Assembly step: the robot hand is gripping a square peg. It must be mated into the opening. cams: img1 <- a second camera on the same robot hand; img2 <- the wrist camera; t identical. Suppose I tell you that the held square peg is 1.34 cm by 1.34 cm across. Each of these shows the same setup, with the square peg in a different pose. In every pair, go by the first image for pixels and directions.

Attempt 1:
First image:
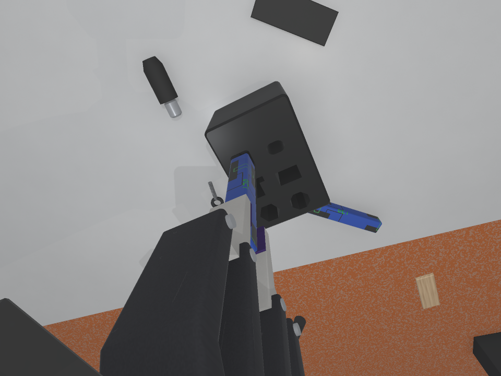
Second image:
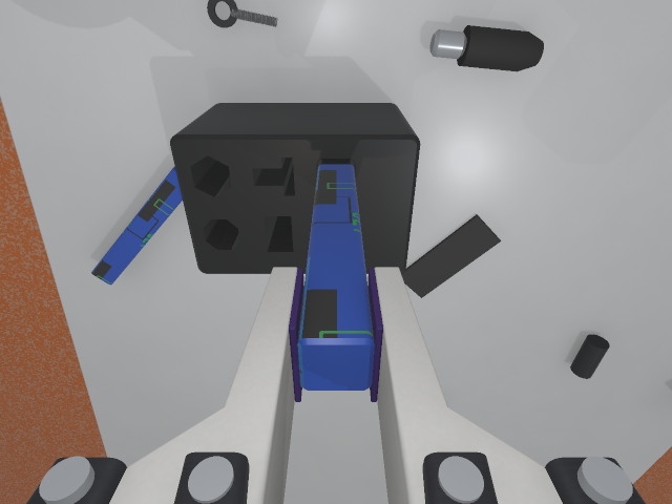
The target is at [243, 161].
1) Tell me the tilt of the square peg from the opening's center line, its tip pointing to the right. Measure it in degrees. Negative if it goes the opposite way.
0

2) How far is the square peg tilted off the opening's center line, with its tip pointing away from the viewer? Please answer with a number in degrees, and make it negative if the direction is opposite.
0

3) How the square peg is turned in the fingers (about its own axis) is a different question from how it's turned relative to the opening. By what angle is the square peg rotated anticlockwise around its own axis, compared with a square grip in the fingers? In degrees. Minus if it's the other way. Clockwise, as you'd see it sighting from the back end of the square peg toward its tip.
0

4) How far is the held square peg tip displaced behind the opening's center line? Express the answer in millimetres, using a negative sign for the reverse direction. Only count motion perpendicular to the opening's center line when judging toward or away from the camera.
0.0

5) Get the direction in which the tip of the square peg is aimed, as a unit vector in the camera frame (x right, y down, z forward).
[0.00, -0.47, 0.88]

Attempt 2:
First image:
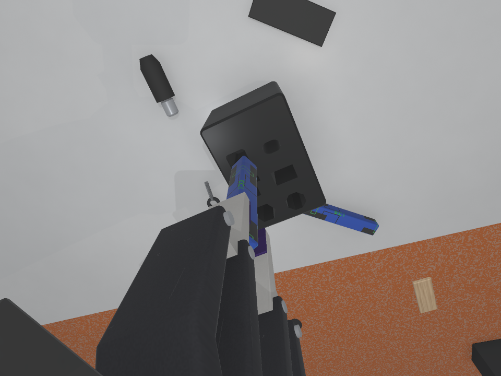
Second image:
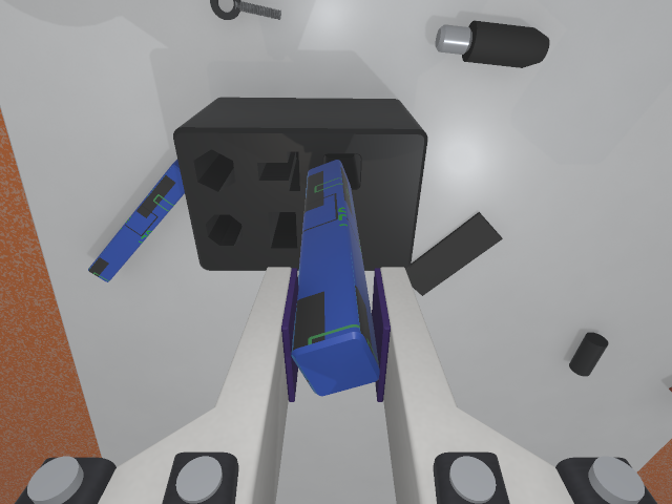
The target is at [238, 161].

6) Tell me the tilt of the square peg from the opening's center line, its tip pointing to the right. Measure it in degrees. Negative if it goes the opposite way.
0

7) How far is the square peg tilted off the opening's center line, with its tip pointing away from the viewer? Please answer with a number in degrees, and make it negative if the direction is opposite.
1

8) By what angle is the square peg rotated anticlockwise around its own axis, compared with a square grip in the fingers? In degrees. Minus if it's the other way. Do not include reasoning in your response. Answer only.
21

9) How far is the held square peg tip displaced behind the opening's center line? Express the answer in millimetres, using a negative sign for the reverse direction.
3.1

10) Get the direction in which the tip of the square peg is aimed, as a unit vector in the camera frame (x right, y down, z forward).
[0.01, -0.44, 0.90]

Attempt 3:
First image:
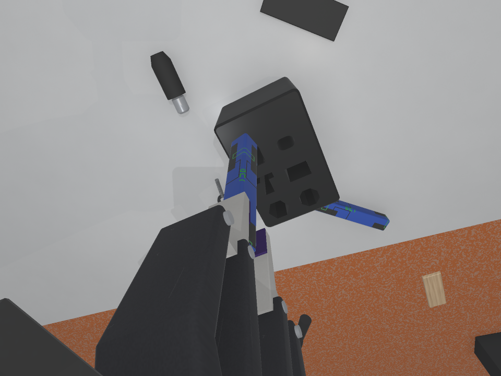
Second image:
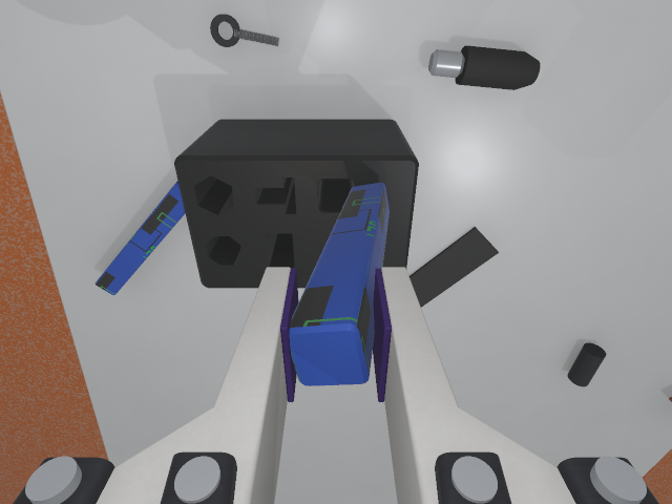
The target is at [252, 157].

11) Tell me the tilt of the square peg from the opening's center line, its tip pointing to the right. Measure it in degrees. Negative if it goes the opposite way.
1

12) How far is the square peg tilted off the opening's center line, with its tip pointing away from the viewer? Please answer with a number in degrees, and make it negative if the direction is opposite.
-11

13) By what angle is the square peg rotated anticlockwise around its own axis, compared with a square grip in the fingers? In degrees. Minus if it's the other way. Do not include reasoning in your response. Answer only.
12

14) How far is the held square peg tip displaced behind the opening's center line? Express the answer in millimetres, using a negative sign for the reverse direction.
-11.7

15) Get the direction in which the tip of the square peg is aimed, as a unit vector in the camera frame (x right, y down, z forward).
[0.02, -0.63, 0.78]

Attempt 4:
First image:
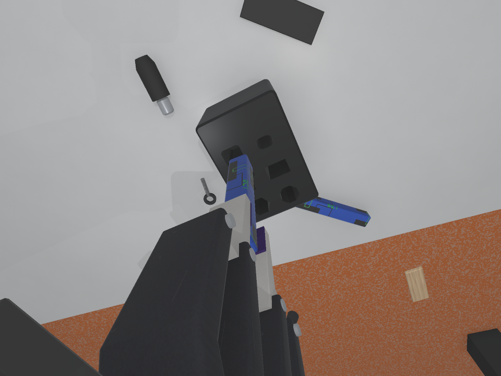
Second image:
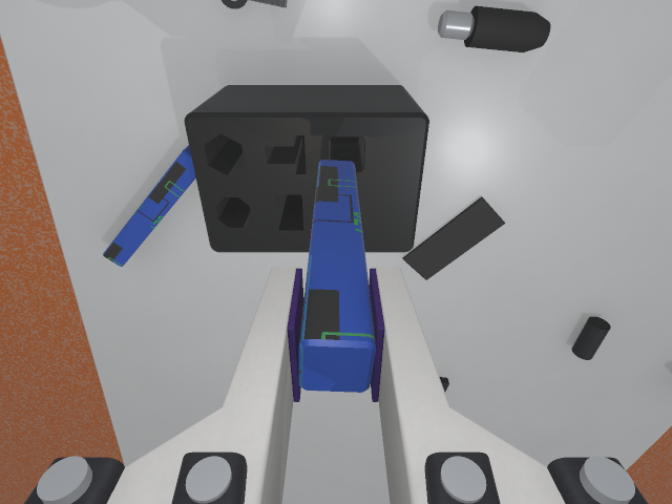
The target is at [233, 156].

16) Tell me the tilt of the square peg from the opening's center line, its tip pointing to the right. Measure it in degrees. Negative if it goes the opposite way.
0

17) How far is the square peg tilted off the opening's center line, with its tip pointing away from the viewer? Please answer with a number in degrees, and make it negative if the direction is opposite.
0

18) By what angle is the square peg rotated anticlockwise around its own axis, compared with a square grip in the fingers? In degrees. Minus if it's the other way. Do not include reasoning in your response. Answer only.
-3

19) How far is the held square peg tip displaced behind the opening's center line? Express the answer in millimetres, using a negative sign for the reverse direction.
1.3

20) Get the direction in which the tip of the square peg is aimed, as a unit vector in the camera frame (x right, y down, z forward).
[-0.02, -0.46, 0.89]

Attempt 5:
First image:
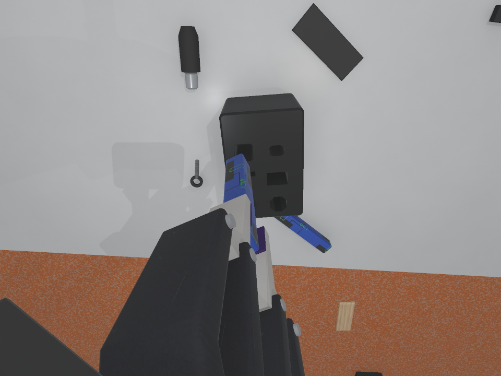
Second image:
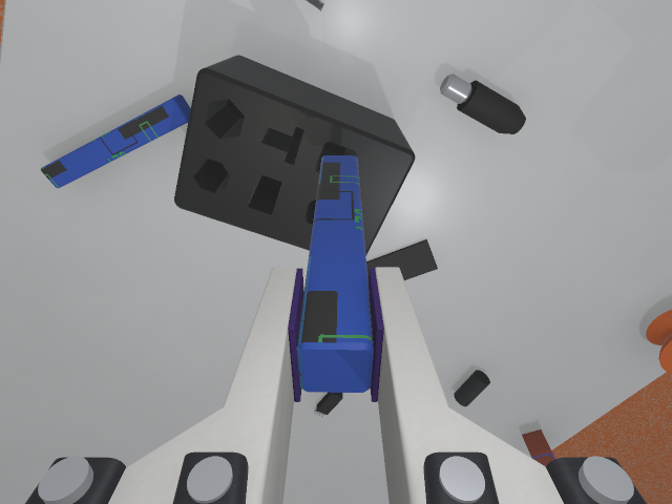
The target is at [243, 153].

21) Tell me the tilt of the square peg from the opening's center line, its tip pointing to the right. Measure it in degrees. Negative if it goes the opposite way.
-3

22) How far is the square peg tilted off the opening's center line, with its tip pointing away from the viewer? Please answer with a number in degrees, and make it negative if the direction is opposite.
1

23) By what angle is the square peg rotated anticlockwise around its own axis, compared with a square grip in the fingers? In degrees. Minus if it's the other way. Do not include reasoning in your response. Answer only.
0

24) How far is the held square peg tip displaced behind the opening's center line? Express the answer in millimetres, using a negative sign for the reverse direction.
0.6

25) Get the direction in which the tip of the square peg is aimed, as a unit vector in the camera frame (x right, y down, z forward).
[-0.05, -0.46, 0.89]

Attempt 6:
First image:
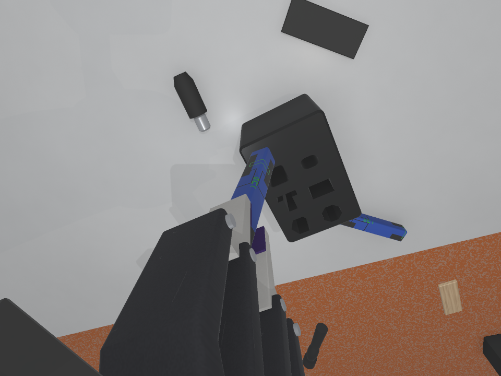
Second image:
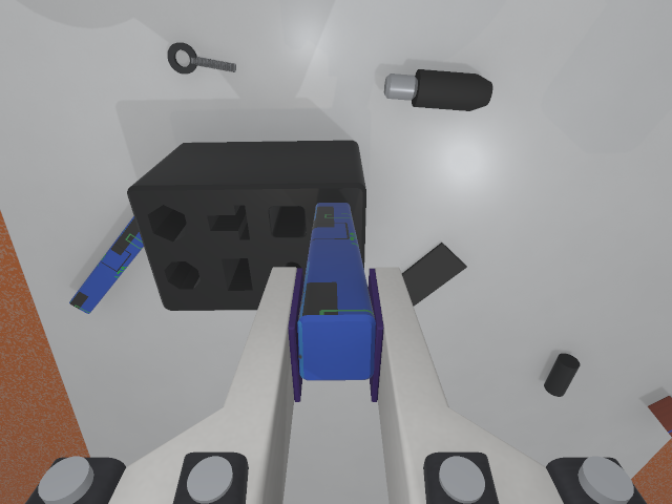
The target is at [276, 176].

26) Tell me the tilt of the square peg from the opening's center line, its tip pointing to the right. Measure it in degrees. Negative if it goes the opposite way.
12

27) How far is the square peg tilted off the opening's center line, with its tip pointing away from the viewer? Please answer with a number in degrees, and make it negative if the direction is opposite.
-3

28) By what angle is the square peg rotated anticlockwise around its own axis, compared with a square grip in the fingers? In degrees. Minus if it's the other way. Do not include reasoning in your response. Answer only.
0

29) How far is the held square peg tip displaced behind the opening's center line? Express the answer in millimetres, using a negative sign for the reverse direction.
-16.8

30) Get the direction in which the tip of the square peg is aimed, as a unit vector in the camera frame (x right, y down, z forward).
[0.20, -0.52, 0.83]
